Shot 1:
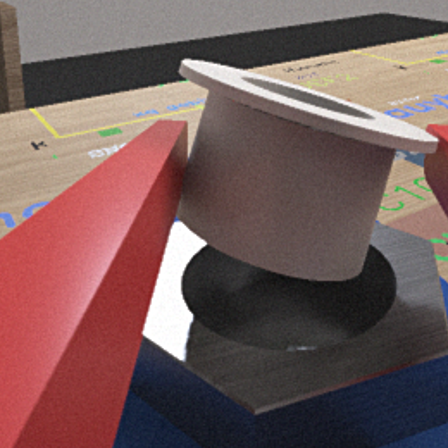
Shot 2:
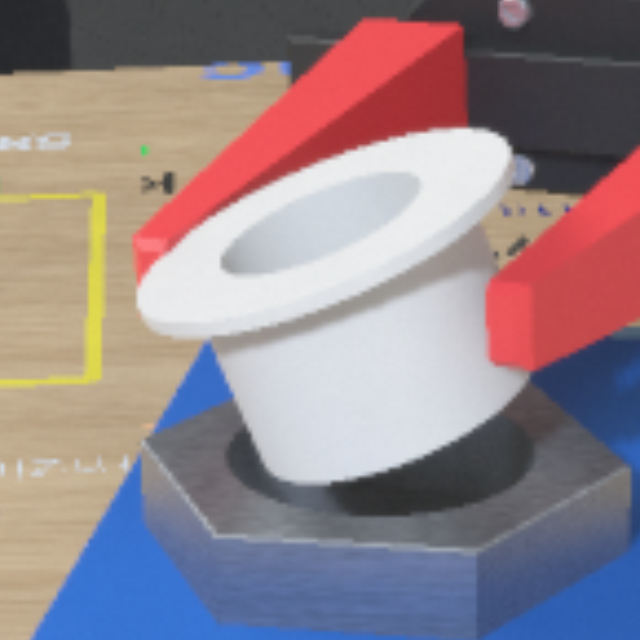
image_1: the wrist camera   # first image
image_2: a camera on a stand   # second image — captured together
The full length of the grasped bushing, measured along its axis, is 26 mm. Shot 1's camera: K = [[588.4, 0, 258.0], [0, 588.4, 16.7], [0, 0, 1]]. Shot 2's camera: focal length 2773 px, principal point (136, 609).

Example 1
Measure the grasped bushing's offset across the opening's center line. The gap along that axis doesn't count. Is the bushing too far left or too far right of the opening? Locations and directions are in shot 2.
right

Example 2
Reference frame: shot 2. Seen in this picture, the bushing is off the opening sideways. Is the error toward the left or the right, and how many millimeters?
Toward the right, 2.1 mm

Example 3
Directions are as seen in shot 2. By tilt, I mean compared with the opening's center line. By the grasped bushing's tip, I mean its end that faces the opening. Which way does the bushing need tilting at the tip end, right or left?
Left

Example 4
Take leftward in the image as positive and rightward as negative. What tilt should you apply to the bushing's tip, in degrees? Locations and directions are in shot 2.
21°

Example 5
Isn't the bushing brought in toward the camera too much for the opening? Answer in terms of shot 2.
Yes

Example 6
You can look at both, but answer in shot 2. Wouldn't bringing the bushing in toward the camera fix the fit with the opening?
No
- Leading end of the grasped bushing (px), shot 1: (267, 231)
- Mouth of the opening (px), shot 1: (287, 274)
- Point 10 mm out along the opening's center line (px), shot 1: (286, 224)
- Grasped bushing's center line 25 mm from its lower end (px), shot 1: (305, 103)
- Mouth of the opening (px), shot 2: (380, 451)
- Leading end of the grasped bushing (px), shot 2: (397, 407)
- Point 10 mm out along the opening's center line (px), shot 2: (380, 379)
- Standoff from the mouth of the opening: 0.0076 m
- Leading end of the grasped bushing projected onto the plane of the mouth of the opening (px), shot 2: (397, 461)
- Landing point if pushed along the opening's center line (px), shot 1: (268, 268)
